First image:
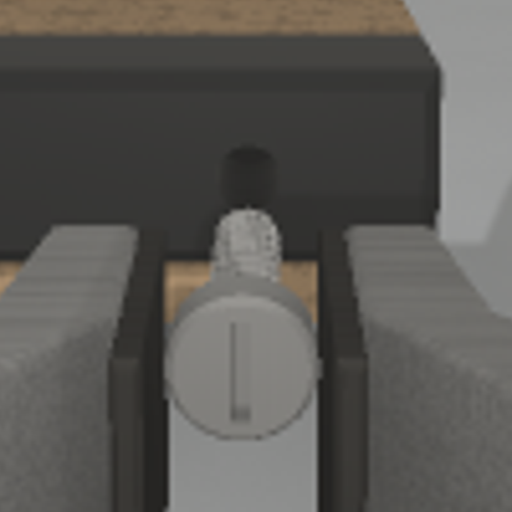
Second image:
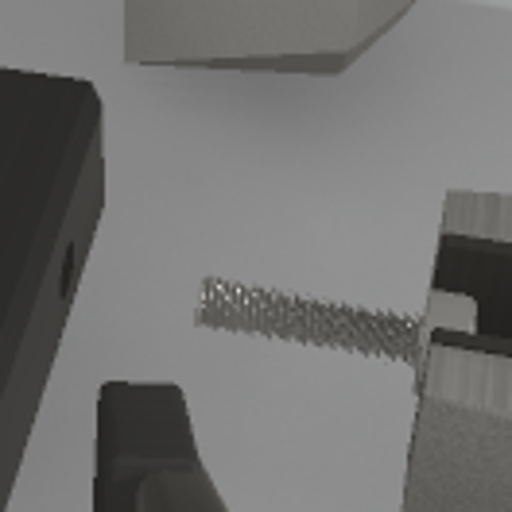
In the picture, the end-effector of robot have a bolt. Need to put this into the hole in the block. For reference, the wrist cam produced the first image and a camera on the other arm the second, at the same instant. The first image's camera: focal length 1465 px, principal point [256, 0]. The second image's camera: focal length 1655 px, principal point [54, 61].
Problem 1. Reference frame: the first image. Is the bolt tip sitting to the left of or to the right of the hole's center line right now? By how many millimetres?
0 mm
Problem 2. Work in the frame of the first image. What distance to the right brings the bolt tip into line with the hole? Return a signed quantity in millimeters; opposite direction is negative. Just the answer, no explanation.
0
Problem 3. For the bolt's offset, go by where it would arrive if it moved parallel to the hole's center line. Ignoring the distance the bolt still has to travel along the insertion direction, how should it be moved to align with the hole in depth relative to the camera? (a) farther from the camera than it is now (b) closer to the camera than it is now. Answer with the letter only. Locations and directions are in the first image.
b
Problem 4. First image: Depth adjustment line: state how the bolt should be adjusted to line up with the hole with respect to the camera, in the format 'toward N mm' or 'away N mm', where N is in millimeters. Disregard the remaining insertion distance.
toward 1 mm
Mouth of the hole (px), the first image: [248, 178]
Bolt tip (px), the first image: [247, 237]
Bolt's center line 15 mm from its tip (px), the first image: [244, 299]
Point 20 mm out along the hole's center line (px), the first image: [247, 244]
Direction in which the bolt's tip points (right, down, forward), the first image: [0.01, -0.18, 0.98]
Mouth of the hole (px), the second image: [67, 270]
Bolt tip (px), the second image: [200, 300]
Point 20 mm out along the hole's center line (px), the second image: [245, 301]
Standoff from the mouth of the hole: 15 mm
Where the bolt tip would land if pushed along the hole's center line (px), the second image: [67, 277]
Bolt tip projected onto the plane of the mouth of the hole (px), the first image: [247, 188]
